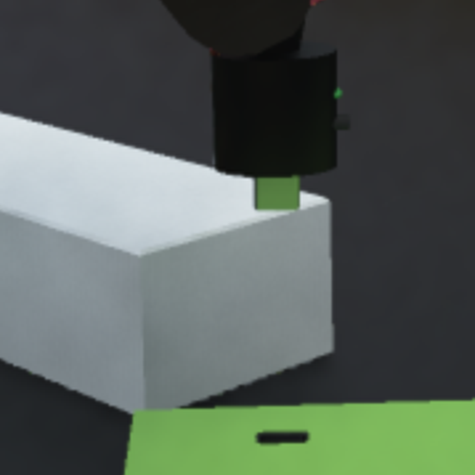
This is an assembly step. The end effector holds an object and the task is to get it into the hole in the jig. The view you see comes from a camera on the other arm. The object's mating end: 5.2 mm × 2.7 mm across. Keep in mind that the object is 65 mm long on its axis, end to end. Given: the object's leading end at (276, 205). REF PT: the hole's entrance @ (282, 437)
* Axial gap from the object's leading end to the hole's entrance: 27.2 mm
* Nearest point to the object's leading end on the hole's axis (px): (276, 205)
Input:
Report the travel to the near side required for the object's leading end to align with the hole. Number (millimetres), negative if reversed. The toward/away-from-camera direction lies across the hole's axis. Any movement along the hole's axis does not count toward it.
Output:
0.0
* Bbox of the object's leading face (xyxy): [253, 198, 300, 212]
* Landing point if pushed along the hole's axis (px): (282, 437)
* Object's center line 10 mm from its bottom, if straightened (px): (274, 117)
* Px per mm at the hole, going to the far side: 3.5
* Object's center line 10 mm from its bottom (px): (275, 126)
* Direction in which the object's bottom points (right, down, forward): [0.01, 0.92, 0.40]
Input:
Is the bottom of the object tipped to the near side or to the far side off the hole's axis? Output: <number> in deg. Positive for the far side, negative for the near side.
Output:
16
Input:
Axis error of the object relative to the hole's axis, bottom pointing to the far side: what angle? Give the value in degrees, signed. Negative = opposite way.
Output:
16
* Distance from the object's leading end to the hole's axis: 0.0 mm
